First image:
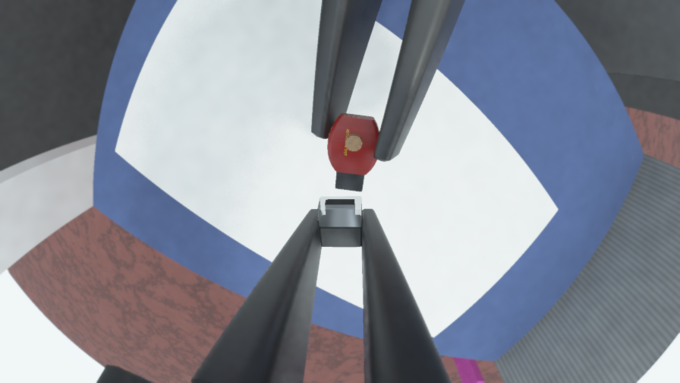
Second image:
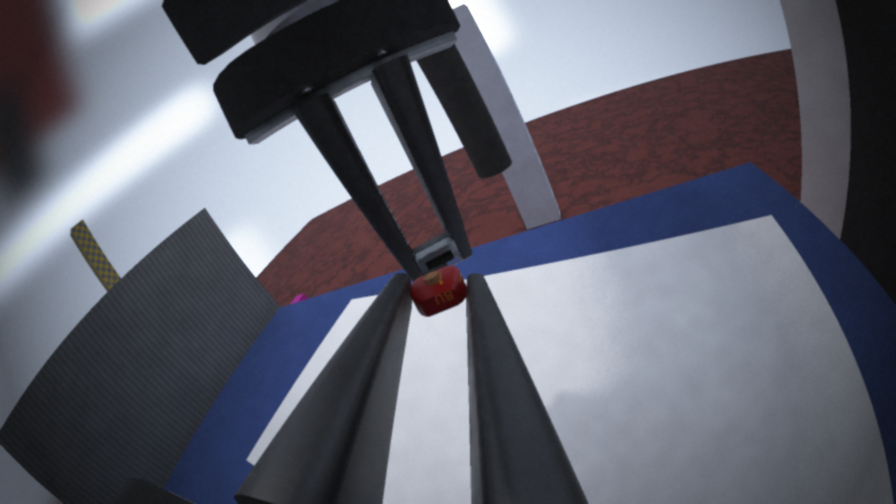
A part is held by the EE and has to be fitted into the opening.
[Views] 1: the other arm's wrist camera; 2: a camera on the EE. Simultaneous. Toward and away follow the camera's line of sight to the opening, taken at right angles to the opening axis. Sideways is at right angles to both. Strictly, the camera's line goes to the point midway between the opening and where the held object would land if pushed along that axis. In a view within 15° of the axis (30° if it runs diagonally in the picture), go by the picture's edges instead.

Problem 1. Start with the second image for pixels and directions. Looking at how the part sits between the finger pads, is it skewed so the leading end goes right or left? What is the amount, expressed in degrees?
6 degrees left
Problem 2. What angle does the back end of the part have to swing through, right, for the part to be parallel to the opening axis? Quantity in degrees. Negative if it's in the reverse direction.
7
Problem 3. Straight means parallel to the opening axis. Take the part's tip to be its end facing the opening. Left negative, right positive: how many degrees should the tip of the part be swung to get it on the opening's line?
-7°
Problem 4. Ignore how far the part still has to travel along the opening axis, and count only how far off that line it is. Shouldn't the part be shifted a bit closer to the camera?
Yes
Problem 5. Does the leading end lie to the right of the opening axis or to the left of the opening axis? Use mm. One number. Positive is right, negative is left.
-4.2
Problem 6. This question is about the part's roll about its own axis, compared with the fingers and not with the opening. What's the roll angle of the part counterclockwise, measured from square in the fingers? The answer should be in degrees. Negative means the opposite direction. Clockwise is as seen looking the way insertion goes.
22
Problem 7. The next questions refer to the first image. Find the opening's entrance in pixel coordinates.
[340, 201]
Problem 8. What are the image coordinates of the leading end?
[348, 188]
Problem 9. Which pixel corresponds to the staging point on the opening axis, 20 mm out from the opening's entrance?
[338, 162]
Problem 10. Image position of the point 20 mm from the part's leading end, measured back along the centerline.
[353, 147]
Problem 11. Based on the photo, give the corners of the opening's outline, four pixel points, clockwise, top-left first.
[325, 199], [354, 199], [354, 204], [324, 204]
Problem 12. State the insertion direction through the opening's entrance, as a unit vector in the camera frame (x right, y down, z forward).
[0.03, 0.87, 0.49]
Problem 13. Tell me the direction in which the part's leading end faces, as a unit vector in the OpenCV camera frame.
[-0.10, 0.87, 0.49]
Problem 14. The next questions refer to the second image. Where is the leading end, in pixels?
[435, 271]
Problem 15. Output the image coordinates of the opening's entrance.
[440, 260]
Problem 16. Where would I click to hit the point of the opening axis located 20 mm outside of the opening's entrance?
[448, 273]
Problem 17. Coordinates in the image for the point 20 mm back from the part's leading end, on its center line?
[438, 288]
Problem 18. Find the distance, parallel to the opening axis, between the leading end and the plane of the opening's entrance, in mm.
6.2 mm
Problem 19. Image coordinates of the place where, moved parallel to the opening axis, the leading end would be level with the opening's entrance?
[433, 267]
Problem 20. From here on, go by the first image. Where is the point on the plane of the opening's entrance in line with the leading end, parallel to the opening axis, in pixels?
[349, 200]
